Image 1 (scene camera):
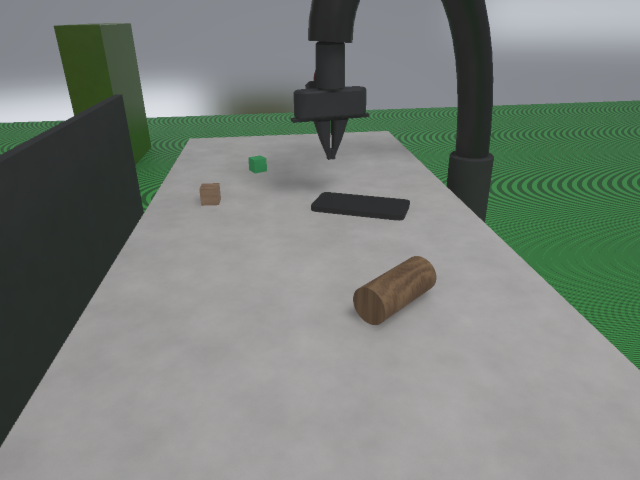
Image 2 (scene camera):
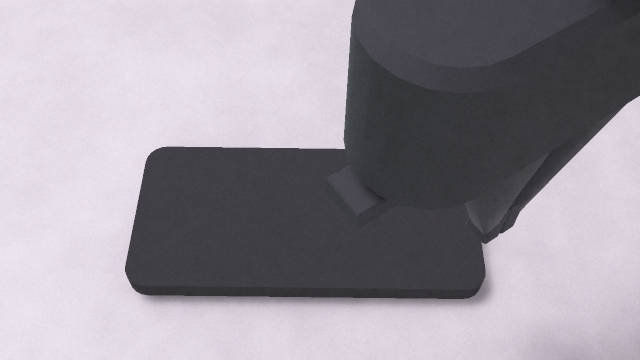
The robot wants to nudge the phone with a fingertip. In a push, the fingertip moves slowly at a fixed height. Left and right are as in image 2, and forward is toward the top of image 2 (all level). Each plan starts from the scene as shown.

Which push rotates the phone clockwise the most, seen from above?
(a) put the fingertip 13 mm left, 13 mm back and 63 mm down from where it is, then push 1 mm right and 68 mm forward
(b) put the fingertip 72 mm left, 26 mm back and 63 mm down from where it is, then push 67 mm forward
(b)

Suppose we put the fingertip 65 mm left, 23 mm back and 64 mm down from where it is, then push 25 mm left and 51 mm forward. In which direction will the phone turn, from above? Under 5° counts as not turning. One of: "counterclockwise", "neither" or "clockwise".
clockwise

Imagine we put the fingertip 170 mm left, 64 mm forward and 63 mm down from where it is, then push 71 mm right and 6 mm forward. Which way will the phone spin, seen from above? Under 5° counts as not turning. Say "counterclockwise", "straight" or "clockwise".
clockwise
